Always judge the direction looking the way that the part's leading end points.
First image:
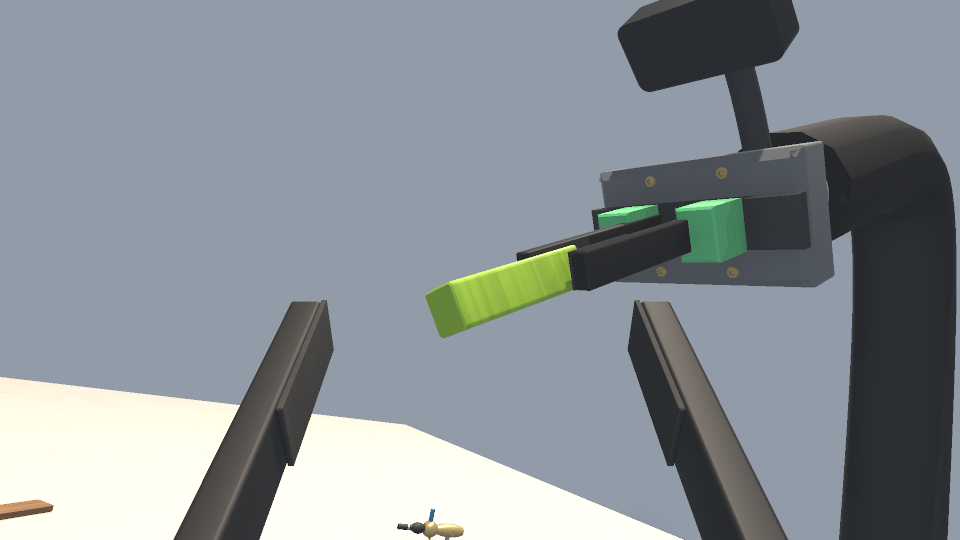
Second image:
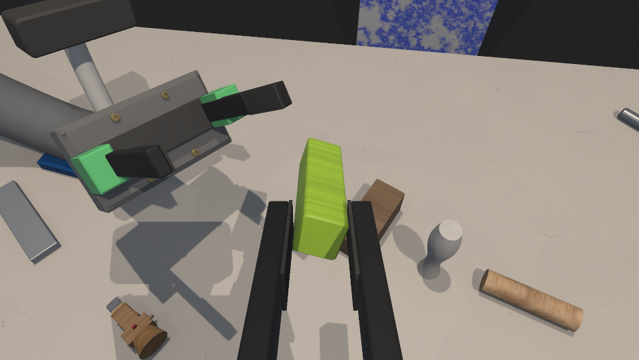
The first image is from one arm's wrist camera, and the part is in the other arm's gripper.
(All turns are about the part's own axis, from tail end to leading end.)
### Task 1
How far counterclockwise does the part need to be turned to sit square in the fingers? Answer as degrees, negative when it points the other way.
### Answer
18
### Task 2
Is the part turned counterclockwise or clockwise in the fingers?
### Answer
clockwise
